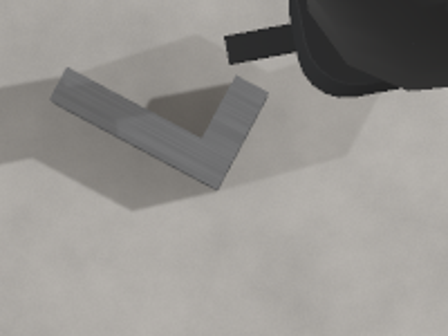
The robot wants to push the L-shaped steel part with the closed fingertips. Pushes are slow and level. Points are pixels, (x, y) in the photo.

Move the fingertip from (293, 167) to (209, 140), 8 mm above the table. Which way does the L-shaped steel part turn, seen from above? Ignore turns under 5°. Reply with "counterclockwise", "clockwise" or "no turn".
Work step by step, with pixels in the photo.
In the photo, it goes mostly left.
The center of mass is at (168, 127).
The push's line passes through the center of mass.
Pushing left, through the center of mass, slides it with almost no turn.
Answer: no turn
